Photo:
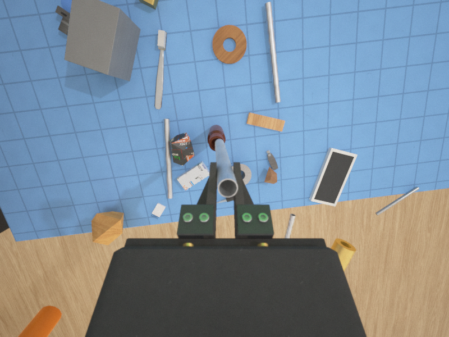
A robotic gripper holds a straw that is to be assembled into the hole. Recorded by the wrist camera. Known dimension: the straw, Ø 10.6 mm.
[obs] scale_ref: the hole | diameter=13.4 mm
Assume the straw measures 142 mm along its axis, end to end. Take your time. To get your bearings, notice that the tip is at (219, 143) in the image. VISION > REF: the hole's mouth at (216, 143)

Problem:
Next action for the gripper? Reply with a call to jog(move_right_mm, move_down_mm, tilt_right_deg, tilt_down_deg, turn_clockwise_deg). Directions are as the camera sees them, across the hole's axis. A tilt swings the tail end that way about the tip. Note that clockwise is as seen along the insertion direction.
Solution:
jog(-3.2, 2.3, -1, 0, 0)
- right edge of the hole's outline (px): (222, 143)
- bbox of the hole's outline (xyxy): [211, 138, 222, 149]
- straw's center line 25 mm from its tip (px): (220, 147)
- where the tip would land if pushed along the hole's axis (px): (219, 141)
